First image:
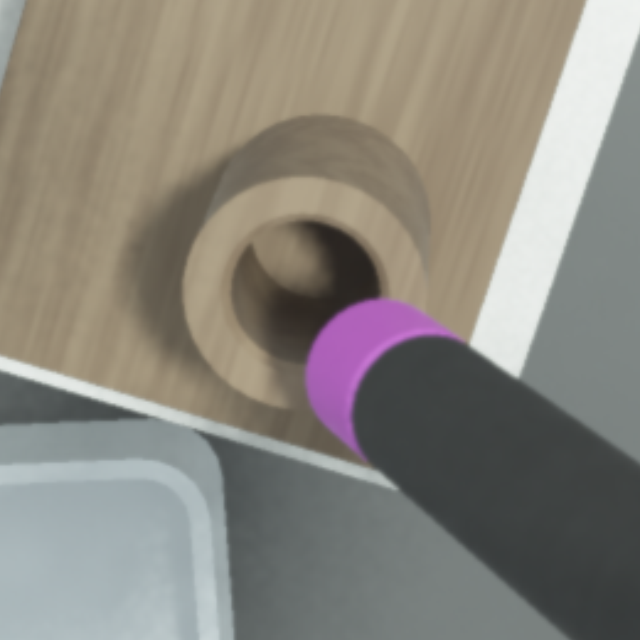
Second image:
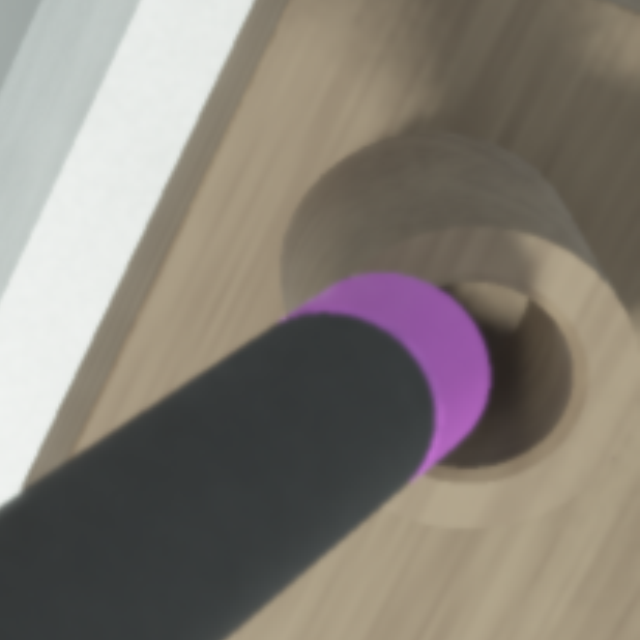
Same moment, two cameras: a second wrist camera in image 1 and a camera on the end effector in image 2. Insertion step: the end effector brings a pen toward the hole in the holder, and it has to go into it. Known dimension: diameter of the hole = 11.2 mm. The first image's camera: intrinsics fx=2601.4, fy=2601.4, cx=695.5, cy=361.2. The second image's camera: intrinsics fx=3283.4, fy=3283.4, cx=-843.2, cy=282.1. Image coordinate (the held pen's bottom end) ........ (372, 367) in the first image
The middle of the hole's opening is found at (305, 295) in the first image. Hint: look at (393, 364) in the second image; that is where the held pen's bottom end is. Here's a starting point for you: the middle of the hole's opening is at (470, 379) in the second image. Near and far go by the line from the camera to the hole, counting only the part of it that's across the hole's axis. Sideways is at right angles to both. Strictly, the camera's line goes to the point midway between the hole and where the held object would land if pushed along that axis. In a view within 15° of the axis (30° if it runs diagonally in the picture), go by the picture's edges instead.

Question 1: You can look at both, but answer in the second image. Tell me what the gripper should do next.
Tilt the pen's tail end 19° right and 9° farther from the camera, pivoting on its leading end. Shift the pen 3.6 mm right and 5.0 mm farther from the camera. Then push it straight in.
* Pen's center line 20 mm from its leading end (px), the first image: (475, 447)
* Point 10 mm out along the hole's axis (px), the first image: (297, 330)
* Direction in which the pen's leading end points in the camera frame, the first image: [-0.44, -0.26, 0.86]
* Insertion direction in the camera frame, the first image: [-0.08, -0.28, 0.96]
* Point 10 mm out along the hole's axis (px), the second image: (490, 432)
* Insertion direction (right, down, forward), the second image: [0.26, -0.26, 0.93]
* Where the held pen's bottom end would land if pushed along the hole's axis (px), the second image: (379, 319)
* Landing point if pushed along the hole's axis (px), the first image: (377, 334)
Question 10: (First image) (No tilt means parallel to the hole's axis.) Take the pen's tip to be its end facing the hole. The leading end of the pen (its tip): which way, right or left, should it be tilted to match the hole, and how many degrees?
Right, 21°
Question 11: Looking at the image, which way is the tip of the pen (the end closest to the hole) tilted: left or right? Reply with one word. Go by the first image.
left
